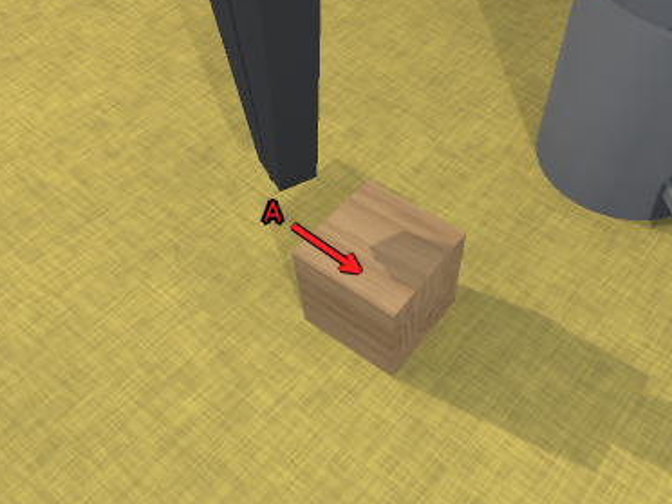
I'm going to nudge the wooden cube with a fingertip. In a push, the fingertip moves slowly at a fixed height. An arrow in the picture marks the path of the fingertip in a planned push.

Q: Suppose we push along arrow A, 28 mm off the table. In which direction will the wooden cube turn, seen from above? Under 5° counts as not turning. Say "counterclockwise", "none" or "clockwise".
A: counterclockwise
